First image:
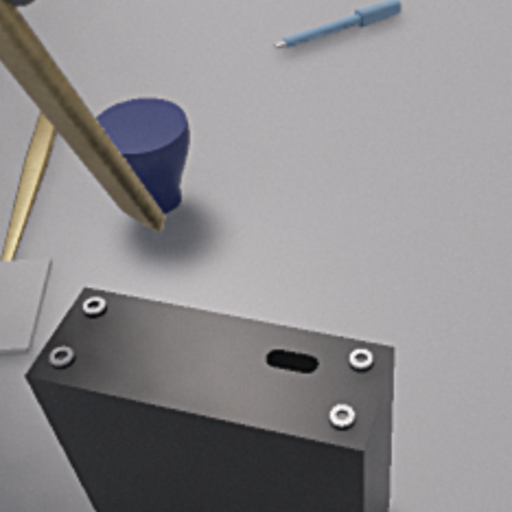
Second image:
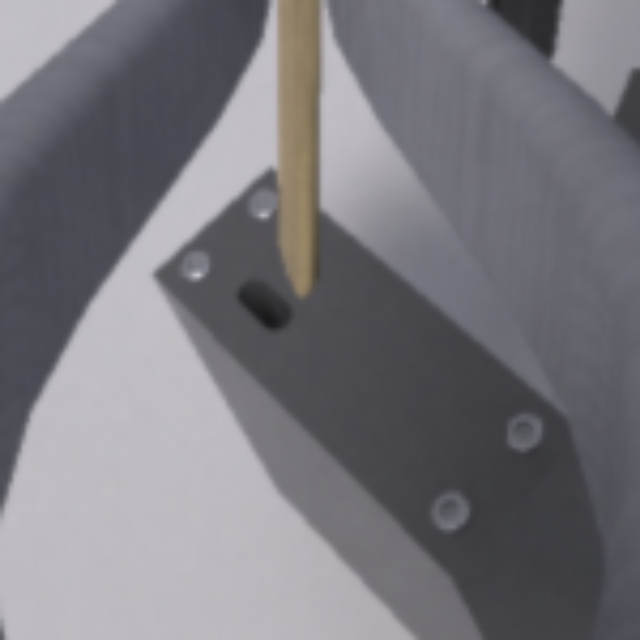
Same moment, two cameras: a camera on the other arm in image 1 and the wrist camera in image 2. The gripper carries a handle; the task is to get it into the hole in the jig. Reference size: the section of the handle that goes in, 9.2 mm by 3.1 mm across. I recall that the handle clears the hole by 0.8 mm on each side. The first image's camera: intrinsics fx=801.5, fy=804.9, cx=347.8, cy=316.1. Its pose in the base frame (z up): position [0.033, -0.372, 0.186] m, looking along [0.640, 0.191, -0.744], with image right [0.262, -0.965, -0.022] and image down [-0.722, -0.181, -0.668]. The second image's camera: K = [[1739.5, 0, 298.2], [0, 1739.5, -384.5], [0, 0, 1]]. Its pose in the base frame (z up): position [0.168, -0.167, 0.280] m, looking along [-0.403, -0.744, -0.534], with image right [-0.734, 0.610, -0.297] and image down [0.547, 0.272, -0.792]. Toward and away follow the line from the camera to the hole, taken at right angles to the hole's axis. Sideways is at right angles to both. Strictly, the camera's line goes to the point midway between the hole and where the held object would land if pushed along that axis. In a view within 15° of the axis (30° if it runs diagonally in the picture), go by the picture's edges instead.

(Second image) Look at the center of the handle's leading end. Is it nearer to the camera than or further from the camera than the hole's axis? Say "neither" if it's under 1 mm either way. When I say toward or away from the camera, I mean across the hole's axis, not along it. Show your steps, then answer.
The second image: lower end at (299, 281), hole at (264, 304)
The first image: lower end at (150, 222), hole at (292, 361)
Let g be the gap along the axis, d the offset away from the second image's camera, and s the offset to the right in the second image
s ≈ 5.5 mm
In the second image it looks 0.1 mm out along the axis: 0.62 g + 0.78 d - 0.01 s = 0.1
In the first image it looks 26.9 mm out along the axis: 0.63 g - 0.49 d - 0.6 s = 26.9
Solving: g = 29.7 mm, d = -23.4 mm
Final answer: Nearer

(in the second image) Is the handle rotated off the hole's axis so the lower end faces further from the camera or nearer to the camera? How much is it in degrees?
Nearer, 6°

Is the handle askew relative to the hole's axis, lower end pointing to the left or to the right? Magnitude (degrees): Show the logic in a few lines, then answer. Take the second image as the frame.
Lower end at (299, 281)
30 mm back along its center line: (299, 84)
If it were straight, that would be at (224, 133)
The difference has a component of 90.3 px to the right
At about 8.39 px/mm, that's 90.3 / 8.39 = 10.8 mm
Its upper end leans asin(10.8 / 30) = 21° that way, so its lower end points to the left
Final answer: Left, 21°

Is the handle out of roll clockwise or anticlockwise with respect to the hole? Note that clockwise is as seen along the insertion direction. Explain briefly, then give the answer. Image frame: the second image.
Across its lower end, its midline runs from (292, 283) to (306, 280)
Matched to the hole, that would run from (293, 285) to (304, 278)
So it's rolled about 17° clockwise
Final answer: Clockwise
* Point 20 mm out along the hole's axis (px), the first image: (283, 290)
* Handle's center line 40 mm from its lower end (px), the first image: (40, 78)
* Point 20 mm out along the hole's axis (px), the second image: (221, 222)
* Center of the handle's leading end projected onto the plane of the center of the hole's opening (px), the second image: (363, 409)
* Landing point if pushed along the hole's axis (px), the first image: (180, 334)

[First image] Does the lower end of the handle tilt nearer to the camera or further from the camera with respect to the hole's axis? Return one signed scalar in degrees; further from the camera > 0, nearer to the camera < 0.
19

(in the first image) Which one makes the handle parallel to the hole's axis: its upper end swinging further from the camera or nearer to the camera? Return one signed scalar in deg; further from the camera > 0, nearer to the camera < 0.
19

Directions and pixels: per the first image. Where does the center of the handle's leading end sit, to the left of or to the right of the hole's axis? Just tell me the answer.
Left
